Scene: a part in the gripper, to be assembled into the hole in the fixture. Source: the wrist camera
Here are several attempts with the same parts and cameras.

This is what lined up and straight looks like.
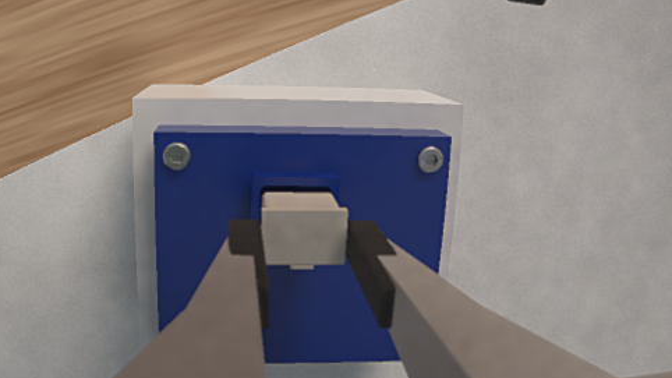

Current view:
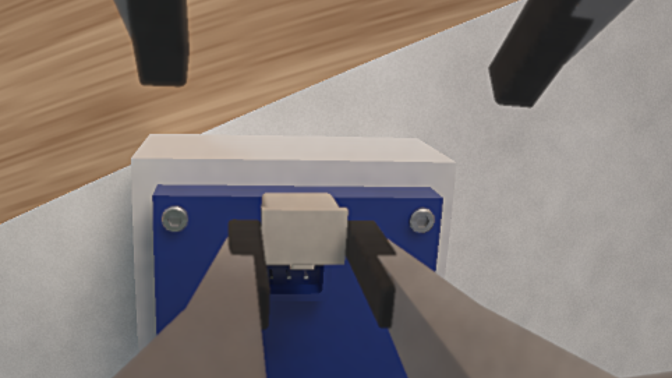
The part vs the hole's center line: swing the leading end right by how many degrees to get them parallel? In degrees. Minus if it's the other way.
1
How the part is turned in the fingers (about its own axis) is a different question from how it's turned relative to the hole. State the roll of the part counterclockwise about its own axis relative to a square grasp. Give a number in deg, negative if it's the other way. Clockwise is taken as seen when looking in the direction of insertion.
0
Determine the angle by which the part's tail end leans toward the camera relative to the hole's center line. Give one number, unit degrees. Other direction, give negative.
0
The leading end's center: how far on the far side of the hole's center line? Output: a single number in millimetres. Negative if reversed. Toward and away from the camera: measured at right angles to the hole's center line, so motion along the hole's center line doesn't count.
-14.4
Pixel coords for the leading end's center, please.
(296, 216)
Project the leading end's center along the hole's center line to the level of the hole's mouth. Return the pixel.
(294, 210)
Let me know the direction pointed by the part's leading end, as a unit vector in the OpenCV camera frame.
[-0.02, -0.23, 0.97]

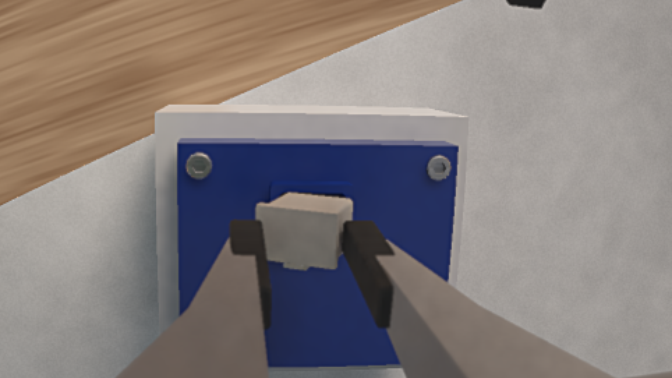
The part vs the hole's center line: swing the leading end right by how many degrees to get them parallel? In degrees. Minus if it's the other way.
-25
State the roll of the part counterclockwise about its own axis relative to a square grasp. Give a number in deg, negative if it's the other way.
0
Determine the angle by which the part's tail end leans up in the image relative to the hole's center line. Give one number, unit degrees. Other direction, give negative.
-1
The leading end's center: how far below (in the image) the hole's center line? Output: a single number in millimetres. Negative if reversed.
-2.2
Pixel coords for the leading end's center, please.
(318, 219)
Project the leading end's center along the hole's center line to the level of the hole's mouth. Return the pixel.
(311, 207)
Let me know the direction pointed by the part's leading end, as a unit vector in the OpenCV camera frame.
[0.42, -0.18, 0.89]

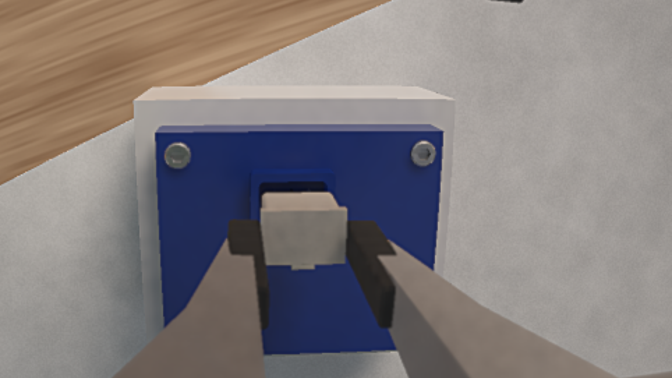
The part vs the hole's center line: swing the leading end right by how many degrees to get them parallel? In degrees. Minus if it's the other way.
0
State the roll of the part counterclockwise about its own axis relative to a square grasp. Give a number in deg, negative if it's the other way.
1
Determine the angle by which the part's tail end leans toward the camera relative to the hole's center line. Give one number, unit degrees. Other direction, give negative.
0
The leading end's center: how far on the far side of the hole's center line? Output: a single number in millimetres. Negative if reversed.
-0.3
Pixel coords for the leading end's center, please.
(296, 216)
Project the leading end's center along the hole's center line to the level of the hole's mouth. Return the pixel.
(293, 204)
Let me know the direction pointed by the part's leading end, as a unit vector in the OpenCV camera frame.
[-0.01, -0.24, 0.97]

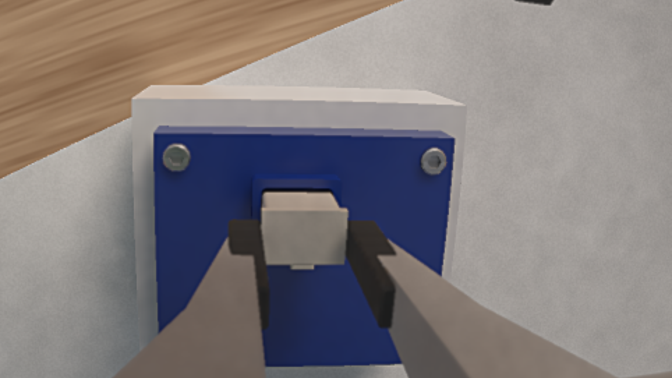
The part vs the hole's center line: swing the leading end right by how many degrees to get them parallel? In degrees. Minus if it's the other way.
0
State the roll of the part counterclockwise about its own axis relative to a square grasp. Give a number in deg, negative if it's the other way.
0
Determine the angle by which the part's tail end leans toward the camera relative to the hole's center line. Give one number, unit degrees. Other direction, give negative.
0
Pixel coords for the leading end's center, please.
(297, 216)
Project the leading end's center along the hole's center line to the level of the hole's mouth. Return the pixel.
(295, 212)
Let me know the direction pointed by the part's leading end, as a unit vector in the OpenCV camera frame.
[-0.01, -0.24, 0.97]

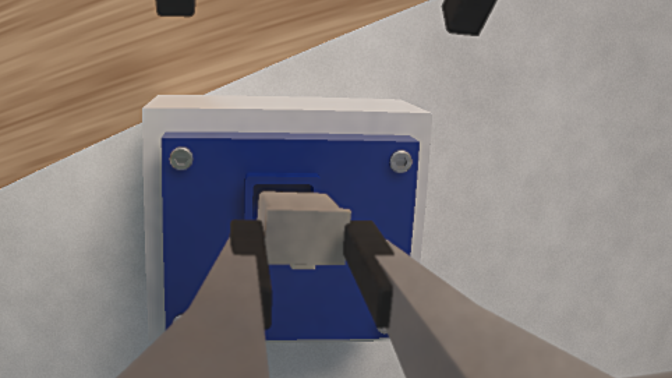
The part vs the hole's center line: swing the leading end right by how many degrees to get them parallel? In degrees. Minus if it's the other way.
6
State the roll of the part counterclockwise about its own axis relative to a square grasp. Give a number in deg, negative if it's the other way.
-3
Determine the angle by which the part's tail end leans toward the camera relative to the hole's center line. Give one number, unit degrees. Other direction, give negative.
-2
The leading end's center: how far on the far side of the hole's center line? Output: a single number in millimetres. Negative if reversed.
-5.1
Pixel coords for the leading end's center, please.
(292, 216)
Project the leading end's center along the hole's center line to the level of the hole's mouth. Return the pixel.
(282, 185)
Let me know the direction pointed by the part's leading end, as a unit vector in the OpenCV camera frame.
[-0.12, -0.24, 0.96]

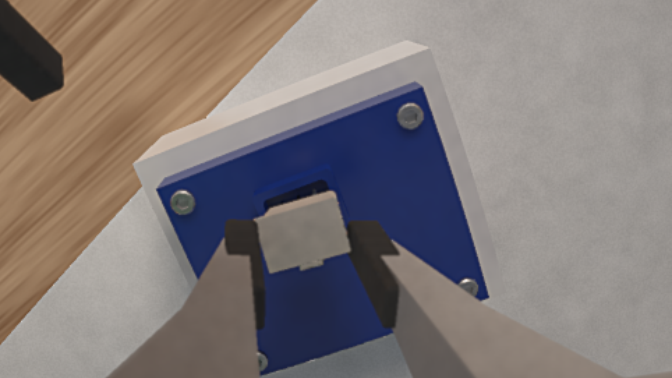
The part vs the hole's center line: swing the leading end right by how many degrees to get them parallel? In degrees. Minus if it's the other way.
-4
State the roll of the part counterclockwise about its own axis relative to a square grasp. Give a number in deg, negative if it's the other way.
18
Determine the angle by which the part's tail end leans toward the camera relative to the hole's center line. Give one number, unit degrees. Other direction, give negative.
9
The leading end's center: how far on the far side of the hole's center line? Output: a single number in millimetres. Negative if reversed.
-1.1
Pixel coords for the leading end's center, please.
(307, 222)
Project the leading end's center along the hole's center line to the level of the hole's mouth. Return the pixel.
(307, 206)
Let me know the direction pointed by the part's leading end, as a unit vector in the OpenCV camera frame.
[0.18, -0.11, 0.98]

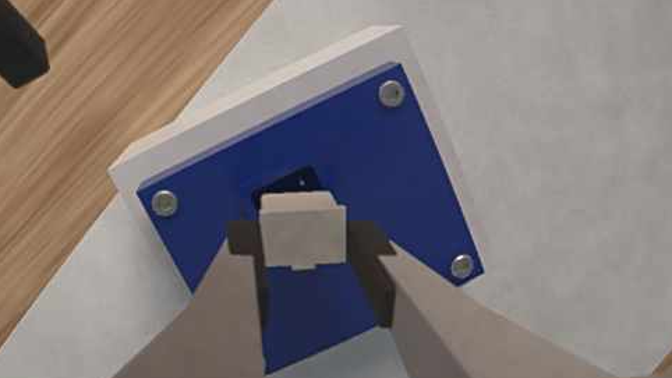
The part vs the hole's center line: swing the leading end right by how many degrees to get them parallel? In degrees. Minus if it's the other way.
0
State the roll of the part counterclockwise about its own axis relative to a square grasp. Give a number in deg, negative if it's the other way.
3
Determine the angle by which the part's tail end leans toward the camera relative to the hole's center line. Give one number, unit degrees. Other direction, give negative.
0
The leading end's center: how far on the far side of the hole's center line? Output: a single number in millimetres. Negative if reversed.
1.7
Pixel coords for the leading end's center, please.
(296, 216)
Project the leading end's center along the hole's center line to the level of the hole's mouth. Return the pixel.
(293, 206)
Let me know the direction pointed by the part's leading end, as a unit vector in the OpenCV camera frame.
[-0.01, -0.24, 0.97]
